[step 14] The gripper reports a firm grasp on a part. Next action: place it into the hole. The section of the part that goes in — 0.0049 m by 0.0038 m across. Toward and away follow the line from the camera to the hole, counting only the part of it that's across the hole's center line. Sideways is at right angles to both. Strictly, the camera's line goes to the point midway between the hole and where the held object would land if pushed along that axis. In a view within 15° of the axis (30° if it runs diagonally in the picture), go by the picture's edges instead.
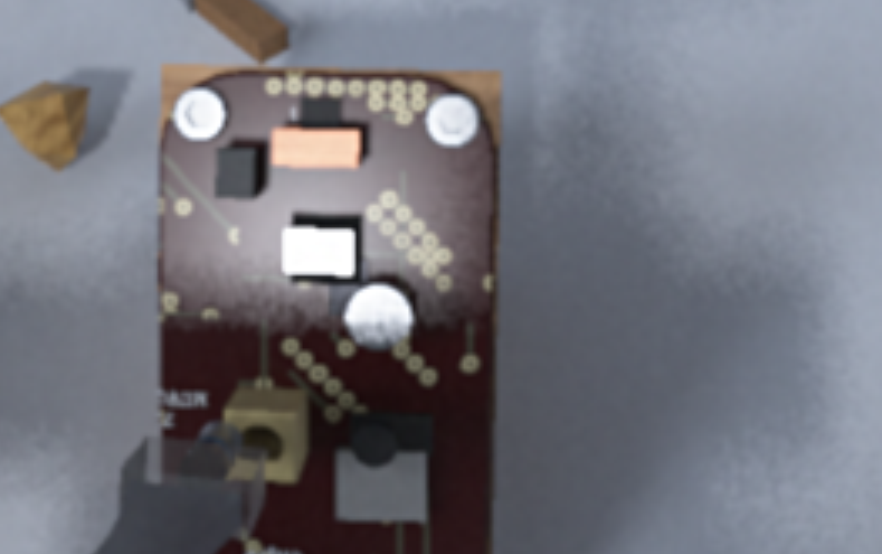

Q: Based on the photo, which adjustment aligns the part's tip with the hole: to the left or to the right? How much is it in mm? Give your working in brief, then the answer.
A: Tip at (222,440), hole at (260,447)
Gap along the axis ≈ 1.0 mm
Pushed straight in, it lands at (223,438)
Its miss has a component of 36.2 px to the left
Scale that way ≈ 8.72 px/mm
Offset = 36.2 / 8.72 = 4.2 mm
Final answer: right, 4.2 mm
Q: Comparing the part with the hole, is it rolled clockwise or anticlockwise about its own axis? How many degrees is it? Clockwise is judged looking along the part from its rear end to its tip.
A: clockwise, 3 degrees
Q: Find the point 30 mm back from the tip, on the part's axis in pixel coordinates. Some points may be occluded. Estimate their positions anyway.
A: (168,528)
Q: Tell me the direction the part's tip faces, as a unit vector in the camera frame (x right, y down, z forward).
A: [-0.04, 0.10, 0.99]
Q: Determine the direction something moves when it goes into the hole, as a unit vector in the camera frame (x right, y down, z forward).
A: [-0.04, 0.10, 0.99]
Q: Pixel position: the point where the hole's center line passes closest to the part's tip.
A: (258,449)
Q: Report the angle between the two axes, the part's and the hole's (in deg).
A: 0 degrees
